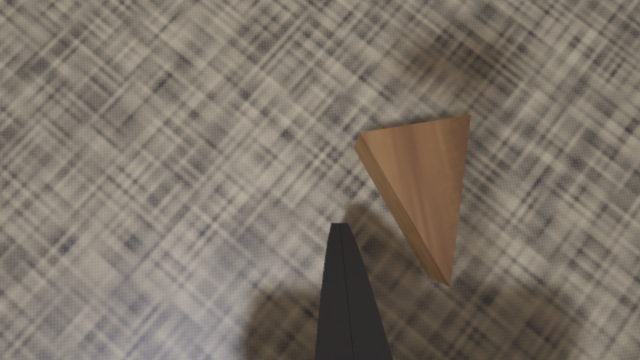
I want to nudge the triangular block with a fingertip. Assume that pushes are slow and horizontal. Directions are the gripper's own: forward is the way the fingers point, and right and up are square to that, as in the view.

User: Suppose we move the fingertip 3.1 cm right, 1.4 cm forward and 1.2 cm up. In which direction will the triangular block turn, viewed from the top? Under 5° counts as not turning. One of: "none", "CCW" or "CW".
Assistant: none

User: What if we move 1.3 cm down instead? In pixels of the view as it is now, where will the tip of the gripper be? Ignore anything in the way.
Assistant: (337, 250)

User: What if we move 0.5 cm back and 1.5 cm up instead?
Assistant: (341, 214)

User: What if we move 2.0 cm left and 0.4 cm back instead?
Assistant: (287, 238)
